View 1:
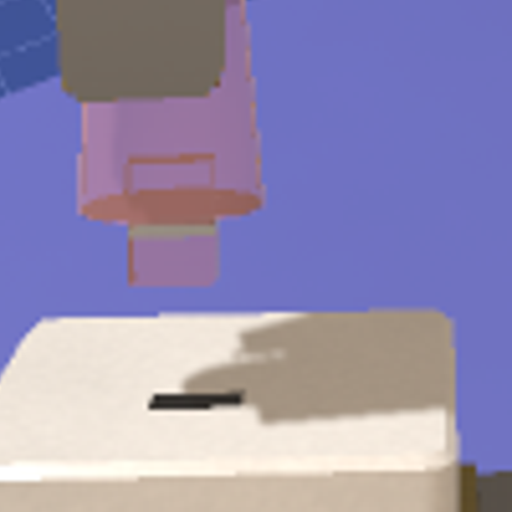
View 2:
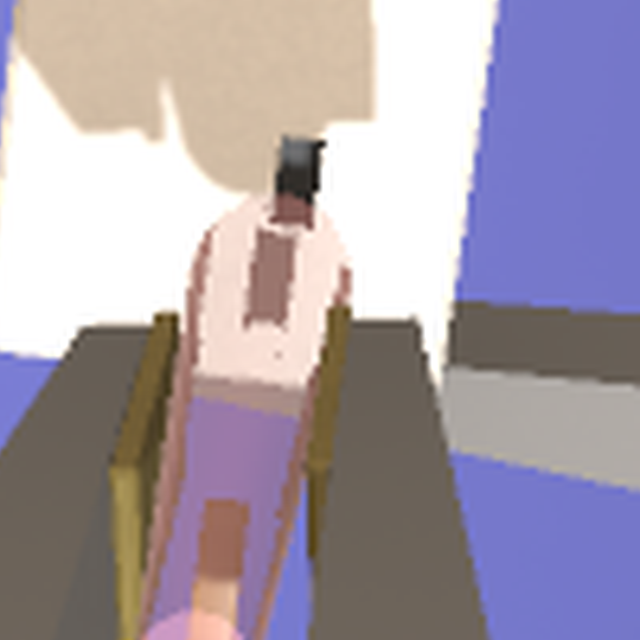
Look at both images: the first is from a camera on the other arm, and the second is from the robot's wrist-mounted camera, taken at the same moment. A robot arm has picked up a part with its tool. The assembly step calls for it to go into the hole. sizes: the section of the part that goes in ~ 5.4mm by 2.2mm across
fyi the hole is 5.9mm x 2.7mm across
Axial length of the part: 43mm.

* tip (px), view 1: (174, 281)
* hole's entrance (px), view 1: (196, 401)
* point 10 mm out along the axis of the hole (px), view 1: (191, 247)
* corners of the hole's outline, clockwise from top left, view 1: (152, 394), (244, 392), (240, 407), (146, 409)
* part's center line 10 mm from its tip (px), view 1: (169, 125)
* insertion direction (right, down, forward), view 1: [0.02, 0.99, 0.11]
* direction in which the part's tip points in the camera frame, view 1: [0.02, 0.99, 0.11]
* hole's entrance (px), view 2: (297, 182)
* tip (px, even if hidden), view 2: (277, 252)
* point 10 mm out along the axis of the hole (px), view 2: (284, 251)
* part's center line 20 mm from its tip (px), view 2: (244, 416)
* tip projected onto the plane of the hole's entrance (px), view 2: (286, 199)
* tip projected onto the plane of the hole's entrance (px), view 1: (178, 398)

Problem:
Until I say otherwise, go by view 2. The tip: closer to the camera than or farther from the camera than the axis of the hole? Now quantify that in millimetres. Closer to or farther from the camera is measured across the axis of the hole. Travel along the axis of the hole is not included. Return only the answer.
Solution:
1.2 mm farther

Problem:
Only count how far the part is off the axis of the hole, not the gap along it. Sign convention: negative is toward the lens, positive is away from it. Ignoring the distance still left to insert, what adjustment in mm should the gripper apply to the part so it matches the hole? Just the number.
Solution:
-1.2

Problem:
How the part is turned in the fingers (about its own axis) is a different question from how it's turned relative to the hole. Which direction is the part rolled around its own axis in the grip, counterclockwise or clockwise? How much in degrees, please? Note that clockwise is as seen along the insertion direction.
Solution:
9 degrees clockwise
